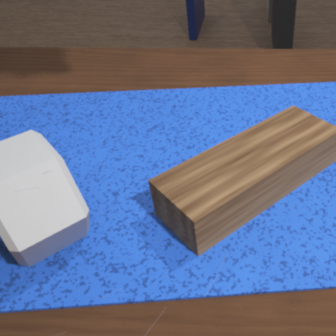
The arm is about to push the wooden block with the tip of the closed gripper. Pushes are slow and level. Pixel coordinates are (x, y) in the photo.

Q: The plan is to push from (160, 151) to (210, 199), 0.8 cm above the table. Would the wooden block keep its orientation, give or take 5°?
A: No
